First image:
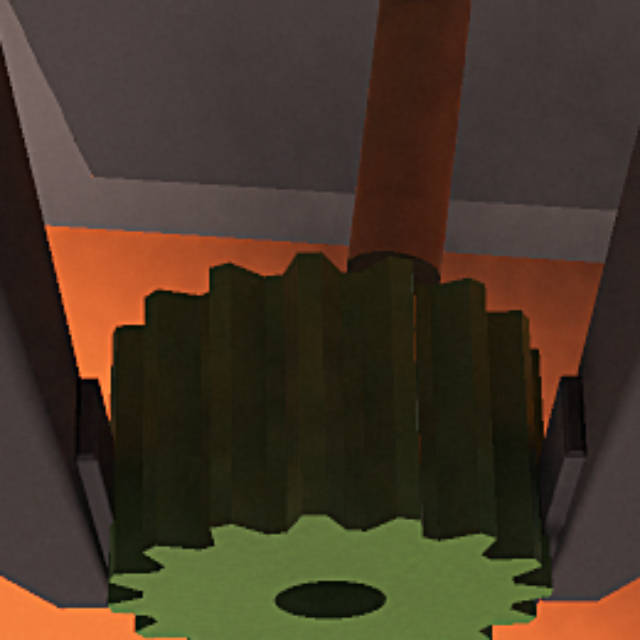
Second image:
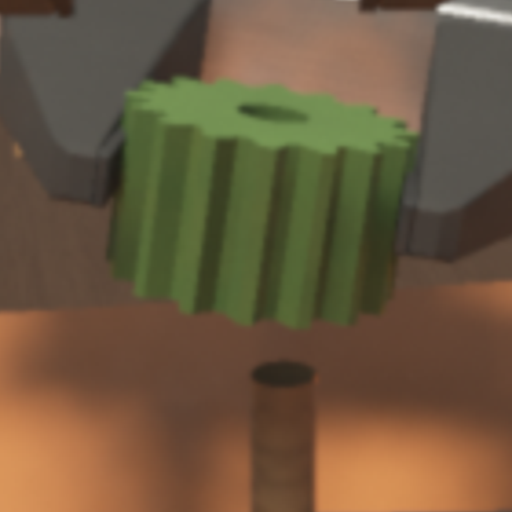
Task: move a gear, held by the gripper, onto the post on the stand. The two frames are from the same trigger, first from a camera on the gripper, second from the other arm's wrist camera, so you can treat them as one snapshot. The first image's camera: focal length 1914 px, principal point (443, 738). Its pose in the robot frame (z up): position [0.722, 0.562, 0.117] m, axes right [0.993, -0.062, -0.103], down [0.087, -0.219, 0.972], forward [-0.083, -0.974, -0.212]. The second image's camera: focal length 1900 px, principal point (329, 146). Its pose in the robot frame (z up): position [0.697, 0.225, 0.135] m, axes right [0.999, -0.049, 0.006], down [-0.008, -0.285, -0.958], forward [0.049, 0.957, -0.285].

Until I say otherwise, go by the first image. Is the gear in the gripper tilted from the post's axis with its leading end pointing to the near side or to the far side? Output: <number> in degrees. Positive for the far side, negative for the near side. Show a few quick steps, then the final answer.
If it were straight, the gear would be seen about 67° from end-on
It's seen about 63° from end-on
Its rear end leans 67 - 63 = 4° to the near side, so its leading end points to the far side
Answer: 4
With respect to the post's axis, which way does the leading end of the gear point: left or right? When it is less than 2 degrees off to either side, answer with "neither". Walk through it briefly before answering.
Leading end at (325, 362)
10 mm back along its center line: (328, 483)
If it were straight, that would be at (310, 485)
The difference has a component of 17.7 px right
At about 13.34 px/mm, that's 17.7 / 13.34 = 1.3 mm
Its rear end leans asin(1.3 / 10) = 7° that way, so its leading end points left
Answer: left
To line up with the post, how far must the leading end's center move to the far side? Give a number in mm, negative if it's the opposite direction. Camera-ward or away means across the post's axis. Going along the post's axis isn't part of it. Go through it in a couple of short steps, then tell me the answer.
The first image: leading end at (325, 362), post at (393, 273)
The second image: leading end at (249, 278), post at (283, 374)
Let g be the gap along the axis, d the offset away from the first image's camera, and s the offset to the right in the first image
s ≈ -4.4 mm
In the first image it looks 7.2 mm out along the axis: 0.9 g + 0.43 d + 0.01 s = 7.2
In the second image it looks 10.8 mm out along the axis: 0.92 g - 0.39 d - 0.05 s = 10.8
Solving: g = 9.9 mm, d = -3.8 mm
Answer: 3.8
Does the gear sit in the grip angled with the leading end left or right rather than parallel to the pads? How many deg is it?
0 degrees
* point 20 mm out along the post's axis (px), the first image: (365, 511)
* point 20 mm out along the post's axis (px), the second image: (283, 205)
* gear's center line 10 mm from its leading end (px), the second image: (261, 194)
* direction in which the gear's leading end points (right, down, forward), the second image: [-0.15, 0.96, 0.23]
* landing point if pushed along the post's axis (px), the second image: (249, 359)
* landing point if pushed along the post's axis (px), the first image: (340, 244)
